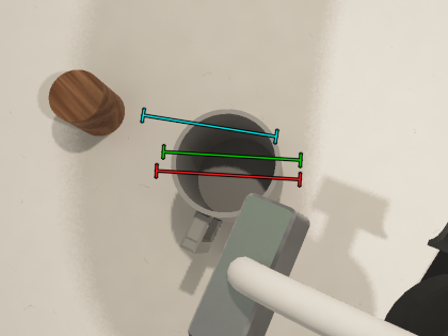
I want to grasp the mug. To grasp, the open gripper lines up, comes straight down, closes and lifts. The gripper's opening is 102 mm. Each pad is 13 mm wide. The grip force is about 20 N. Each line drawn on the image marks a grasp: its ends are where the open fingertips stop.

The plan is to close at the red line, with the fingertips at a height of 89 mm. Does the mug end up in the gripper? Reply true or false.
true
